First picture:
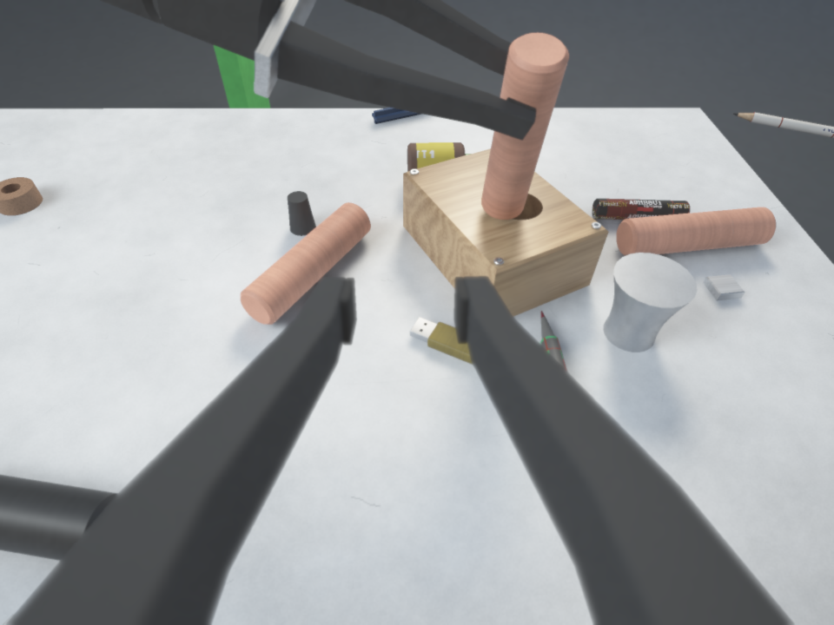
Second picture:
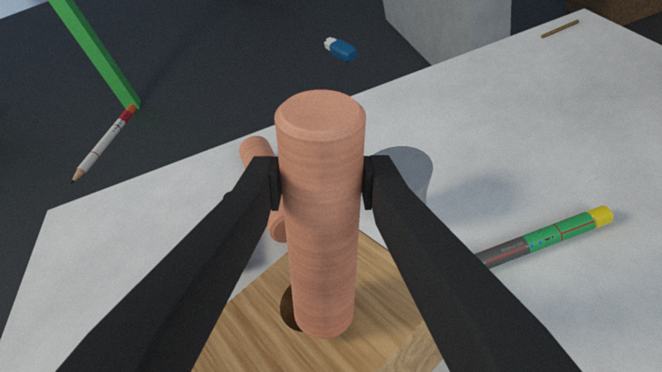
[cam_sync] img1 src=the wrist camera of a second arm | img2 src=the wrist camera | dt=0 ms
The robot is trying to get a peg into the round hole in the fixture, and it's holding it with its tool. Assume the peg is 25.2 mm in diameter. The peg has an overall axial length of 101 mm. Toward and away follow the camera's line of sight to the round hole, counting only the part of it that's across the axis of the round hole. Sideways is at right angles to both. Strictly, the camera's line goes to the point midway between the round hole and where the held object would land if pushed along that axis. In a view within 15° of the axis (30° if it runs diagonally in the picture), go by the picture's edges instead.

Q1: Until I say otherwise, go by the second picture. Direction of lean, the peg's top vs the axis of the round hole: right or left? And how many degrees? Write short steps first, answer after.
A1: Tip at (324, 313)
50 mm back along its center line: (322, 234)
If it were straight, that would be at (285, 243)
The difference has a component of 36.7 px right
At about 2.88 px/mm, that's 36.7 / 2.88 = 12.7 mm
Its top leans asin(12.7 / 50) = 15° that way, so its tip points left
=> Right, 15°

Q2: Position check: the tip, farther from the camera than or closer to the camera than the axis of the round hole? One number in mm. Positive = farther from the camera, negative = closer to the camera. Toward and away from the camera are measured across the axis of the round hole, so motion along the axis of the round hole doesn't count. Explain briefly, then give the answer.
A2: The second picture: tip at (324, 313), round hole at (310, 301)
The first picture: tip at (502, 204), round hole at (518, 205)
Let g be the gap along the axis, d the offset away from the second picture's camera, and s the offset to the right in the second picture
s ≈ 2.4 mm
In the second picture it looks -7.4 mm out along the axis: 0.57 g + 0.82 d - 0.01 s = -7.4
In the first picture it looks -1.2 mm out along the axis: 0.82 g + 0.27 d - 0.5 s = -1.2
Solving: g = 3.8 mm, d = -11.7 mm
=> -11.7
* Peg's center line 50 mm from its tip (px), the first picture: (517, 140)
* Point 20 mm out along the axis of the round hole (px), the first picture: (523, 176)
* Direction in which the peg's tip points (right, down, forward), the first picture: [-0.01, 0.46, 0.89]
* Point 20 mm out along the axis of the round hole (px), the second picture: (296, 277)
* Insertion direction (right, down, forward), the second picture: [0.26, 0.69, 0.68]
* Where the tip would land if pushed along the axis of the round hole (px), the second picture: (326, 318)
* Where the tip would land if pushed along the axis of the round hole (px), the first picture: (501, 210)

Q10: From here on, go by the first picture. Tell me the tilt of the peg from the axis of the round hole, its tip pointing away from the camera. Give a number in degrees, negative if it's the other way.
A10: 15

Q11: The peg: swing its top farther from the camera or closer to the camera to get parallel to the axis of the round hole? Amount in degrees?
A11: Farther, 15°

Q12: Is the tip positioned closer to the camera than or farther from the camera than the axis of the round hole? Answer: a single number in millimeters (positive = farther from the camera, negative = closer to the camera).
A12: -7.5
